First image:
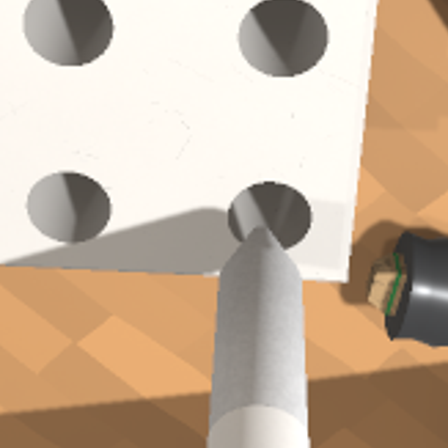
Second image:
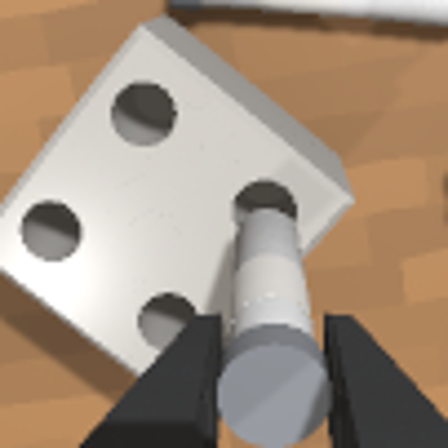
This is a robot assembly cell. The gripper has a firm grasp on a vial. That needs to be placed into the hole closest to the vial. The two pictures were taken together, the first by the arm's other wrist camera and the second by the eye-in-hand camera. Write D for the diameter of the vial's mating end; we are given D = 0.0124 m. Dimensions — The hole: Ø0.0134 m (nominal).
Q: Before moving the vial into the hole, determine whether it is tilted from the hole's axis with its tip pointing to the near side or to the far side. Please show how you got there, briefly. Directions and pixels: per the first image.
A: Tip at (260, 234)
30 mm back along its center line: (259, 382)
If it were straight, that would be at (262, 376)
The difference has a component of 6.1 px to the far side
At about 6.01 px/mm, that's 6.1 / 6.01 = 1.0 mm
Its back end leans asin(1.0 / 30) = 2° that way, so its tip points to the near side
Answer: near side

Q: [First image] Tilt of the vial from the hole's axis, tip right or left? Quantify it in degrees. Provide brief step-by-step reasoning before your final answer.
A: Tip at (260, 234)
30 mm back along its center line: (259, 382)
If it were straight, that would be at (262, 376)
The difference has a component of 3.7 px left
At about 7.63 px/mm, that's 3.7 / 7.63 = 0.5 mm
Its back end leans asin(0.5 / 30) = 1° that way, so its tip points right
Answer: right, 1°
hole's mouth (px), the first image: (269, 217)
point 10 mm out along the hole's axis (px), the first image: (270, 258)
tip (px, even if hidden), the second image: (266, 223)
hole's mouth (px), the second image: (264, 211)
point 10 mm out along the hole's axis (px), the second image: (264, 223)
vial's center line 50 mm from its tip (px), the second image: (270, 312)
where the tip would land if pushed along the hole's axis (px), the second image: (266, 221)
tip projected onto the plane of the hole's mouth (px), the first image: (260, 225)

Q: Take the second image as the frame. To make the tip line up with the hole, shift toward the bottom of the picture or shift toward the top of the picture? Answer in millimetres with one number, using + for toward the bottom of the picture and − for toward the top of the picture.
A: -2.0

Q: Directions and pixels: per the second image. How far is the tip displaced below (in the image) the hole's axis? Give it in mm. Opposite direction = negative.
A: 2.0

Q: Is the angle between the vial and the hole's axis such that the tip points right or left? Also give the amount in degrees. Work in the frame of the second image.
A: left, 1°

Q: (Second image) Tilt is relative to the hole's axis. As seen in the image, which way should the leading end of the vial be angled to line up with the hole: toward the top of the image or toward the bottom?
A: bottom

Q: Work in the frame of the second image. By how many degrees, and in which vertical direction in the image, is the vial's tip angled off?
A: 2° up
